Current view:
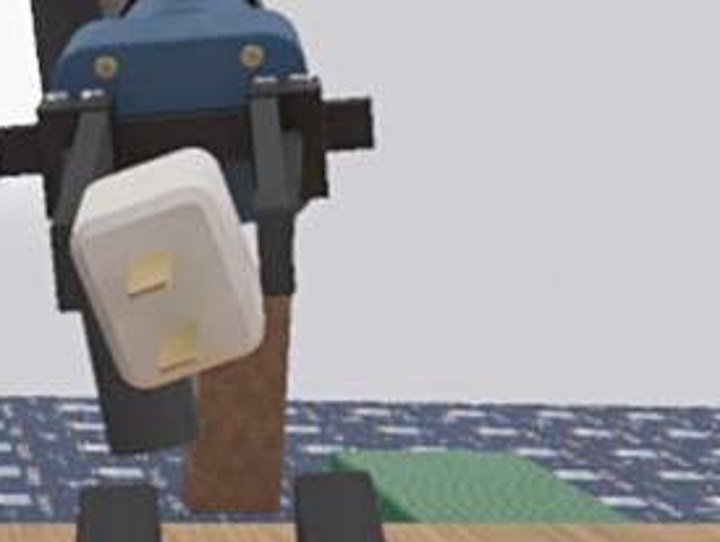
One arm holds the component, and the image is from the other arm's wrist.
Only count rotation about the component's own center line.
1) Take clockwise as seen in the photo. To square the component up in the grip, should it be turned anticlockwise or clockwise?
Clockwise
